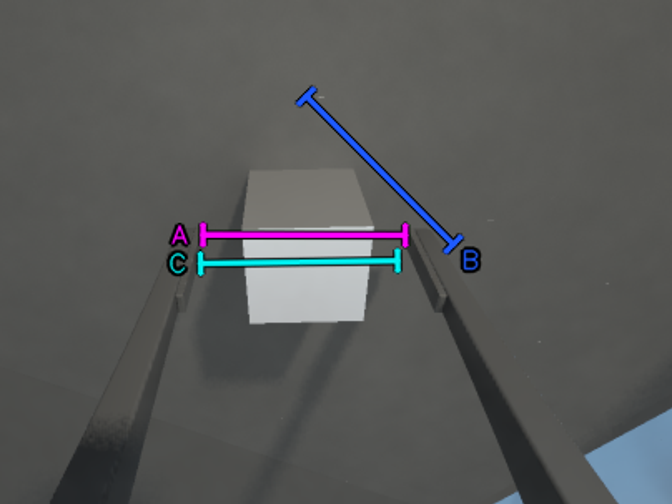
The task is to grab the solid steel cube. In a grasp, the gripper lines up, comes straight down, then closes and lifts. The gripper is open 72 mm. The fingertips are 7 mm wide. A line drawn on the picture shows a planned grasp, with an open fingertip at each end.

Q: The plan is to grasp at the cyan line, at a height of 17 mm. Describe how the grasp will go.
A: It's held firmly, and lifts cleanly.
